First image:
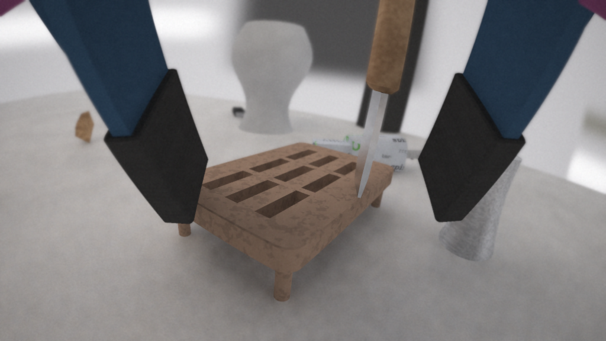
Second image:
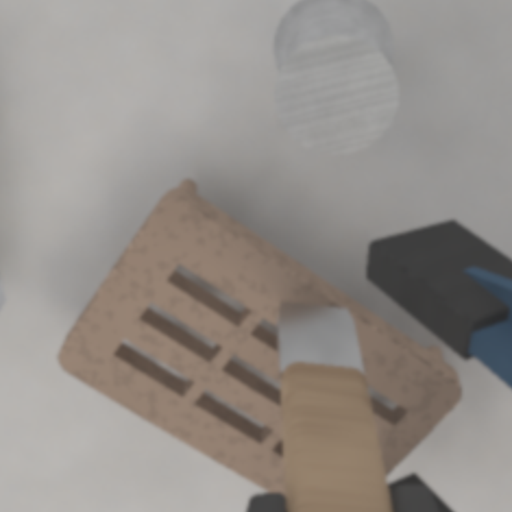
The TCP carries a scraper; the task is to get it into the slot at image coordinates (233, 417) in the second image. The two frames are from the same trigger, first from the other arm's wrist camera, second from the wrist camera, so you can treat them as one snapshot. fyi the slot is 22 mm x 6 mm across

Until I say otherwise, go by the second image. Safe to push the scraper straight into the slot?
No. Tilt the scraper's rear end 3° to the left and 3° away from the viewer, pivoting on its tip. Turn it 28° clockwise, as seen from its rear end. Shift the scraper 18.2 mm to the left and 35.7 mm away from the viewer. Then slide it straight in.
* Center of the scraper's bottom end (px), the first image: (357, 187)
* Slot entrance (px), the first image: (270, 164)
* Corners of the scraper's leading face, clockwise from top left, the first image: (354, 178), (356, 179), (360, 197), (357, 197)
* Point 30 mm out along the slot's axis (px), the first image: (276, 96)
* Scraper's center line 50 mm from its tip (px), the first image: (387, 55)
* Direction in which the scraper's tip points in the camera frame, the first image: [-0.15, 0.91, 0.39]
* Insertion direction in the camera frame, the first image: [-0.10, 0.94, 0.34]
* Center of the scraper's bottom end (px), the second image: (313, 307)
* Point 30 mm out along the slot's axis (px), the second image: (224, 486)
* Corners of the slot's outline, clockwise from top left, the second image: (205, 388), (273, 430), (261, 444), (193, 404)
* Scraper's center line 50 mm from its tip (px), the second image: (326, 411)
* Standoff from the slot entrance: 1.0 mm
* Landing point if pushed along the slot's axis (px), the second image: (313, 305)
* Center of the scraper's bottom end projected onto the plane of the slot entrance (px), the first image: (356, 190)
